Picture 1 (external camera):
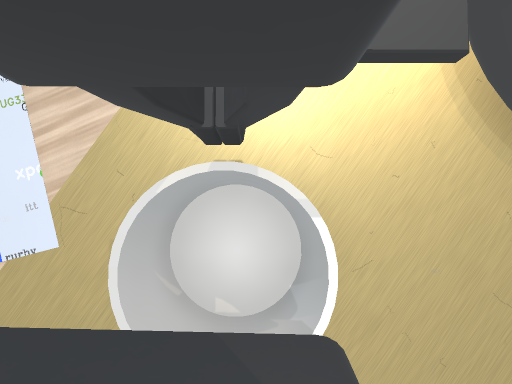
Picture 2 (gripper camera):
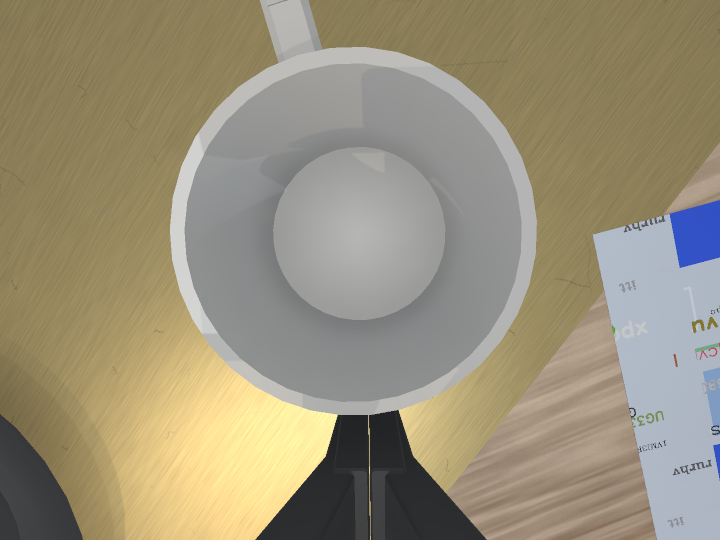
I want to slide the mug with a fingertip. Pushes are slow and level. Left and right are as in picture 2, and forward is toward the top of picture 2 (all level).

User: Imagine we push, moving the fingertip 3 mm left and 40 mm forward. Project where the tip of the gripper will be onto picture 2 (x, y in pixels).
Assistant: [359, 320]

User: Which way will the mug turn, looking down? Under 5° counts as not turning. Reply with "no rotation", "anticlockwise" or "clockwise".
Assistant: no rotation
